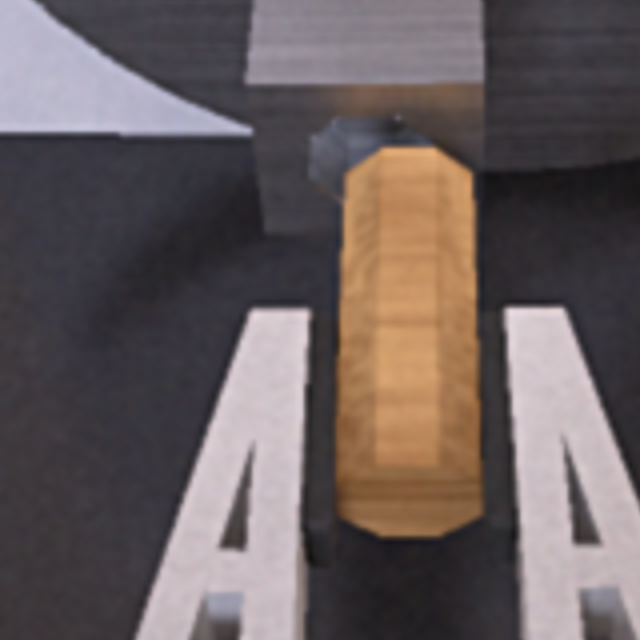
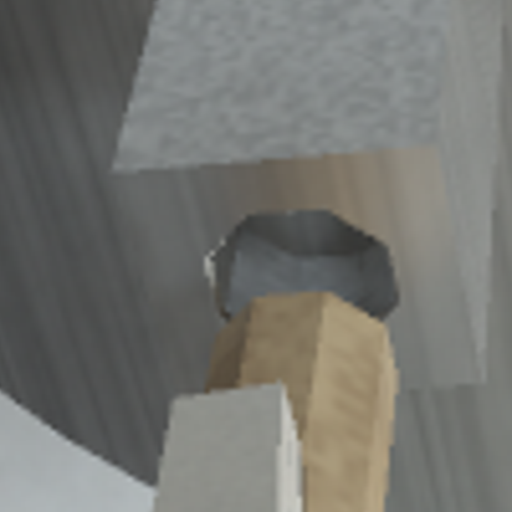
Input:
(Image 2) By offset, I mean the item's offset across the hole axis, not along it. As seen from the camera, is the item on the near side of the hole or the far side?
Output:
far
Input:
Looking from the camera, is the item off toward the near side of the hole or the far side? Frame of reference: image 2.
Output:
Far side
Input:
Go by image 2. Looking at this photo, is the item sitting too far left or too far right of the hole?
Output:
It's sitting too far right.
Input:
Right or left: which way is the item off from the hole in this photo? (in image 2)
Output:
It's off to the right.
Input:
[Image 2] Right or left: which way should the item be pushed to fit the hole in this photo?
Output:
It should be pushed to the left.
